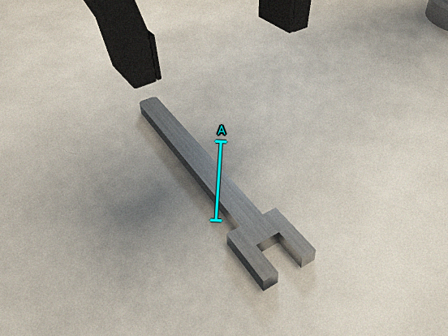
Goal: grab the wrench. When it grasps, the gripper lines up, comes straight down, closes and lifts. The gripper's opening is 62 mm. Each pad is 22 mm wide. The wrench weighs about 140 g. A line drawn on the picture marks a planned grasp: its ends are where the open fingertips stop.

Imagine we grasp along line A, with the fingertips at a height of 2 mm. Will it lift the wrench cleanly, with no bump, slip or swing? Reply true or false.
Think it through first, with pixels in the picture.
Open fingertips: (215, 220) and (220, 141)
Way in: a finger hits the wrench at (231, 216).
Answer: false
